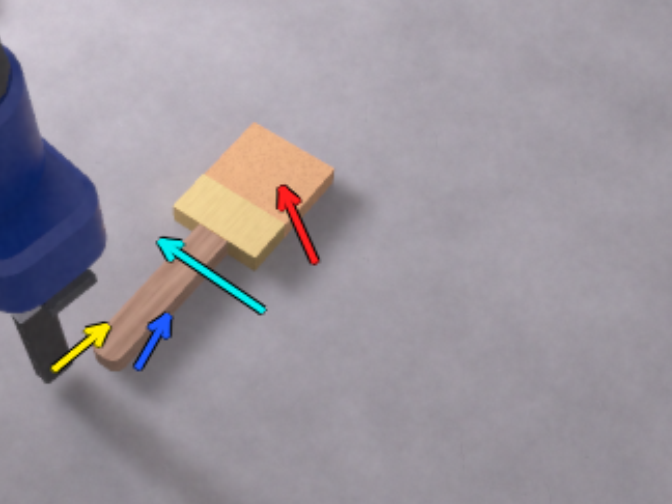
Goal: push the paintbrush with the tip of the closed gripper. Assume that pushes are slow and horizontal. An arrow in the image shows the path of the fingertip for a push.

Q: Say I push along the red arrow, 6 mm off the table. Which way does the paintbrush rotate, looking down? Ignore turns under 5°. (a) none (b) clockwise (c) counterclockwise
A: c
